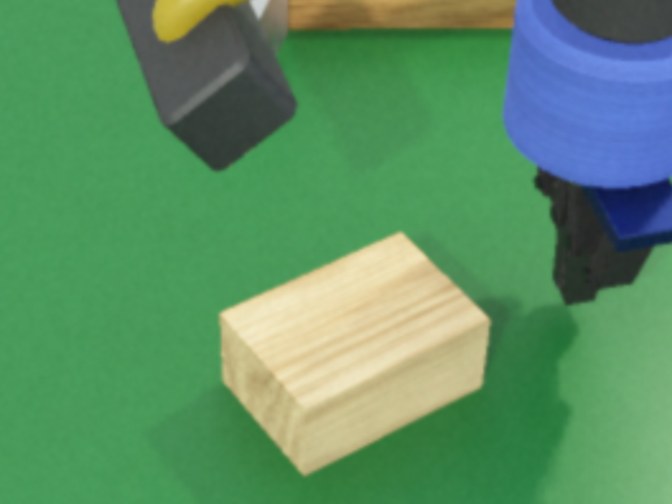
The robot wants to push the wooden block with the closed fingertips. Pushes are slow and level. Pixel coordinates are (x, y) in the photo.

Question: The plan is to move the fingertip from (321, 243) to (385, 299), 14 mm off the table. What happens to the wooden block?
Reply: It slides, and turns clockwise by about 35° (seen from above).
